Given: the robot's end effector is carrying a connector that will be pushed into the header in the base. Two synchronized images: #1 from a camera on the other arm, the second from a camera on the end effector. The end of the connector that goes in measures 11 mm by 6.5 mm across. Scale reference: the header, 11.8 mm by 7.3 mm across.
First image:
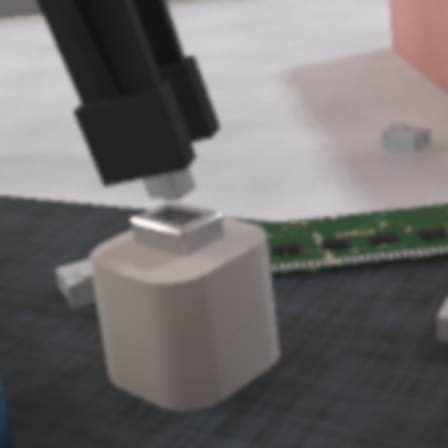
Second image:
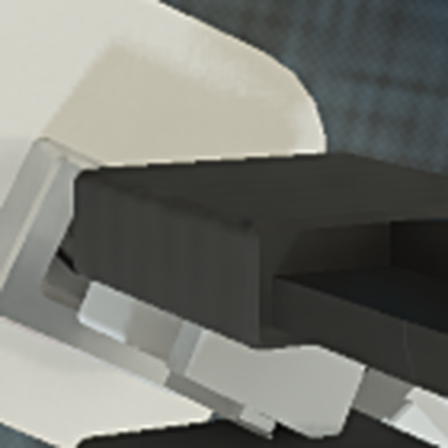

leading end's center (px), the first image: (173, 193)
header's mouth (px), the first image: (175, 215)
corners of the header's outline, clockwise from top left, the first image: (147, 216), (169, 206), (205, 214), (182, 225)
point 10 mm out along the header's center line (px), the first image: (170, 174)
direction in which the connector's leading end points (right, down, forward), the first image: [0.33, 0.90, 0.27]
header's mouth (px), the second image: (125, 279)
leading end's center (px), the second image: (152, 305)
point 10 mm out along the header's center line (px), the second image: (177, 325)
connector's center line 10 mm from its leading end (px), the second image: (238, 341)
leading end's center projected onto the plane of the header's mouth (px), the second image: (125, 280)
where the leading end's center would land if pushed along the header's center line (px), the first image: (176, 215)
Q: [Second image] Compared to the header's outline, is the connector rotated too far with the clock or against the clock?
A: with
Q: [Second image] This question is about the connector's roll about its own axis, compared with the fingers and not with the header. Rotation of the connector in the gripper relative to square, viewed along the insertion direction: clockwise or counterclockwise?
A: Clockwise
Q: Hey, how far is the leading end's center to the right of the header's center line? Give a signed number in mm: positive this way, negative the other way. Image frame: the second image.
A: 0.0
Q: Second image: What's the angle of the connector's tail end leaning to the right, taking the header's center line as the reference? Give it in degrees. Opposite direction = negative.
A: 12
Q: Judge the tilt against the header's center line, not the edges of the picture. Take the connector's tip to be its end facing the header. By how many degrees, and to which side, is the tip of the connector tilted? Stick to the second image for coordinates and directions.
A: 12° to the left
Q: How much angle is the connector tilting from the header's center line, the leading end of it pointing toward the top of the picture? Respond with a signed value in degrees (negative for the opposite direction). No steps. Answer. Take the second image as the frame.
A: -5
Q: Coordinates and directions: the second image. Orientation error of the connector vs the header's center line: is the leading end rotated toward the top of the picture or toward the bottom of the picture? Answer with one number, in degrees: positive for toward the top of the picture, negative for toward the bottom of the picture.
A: -5
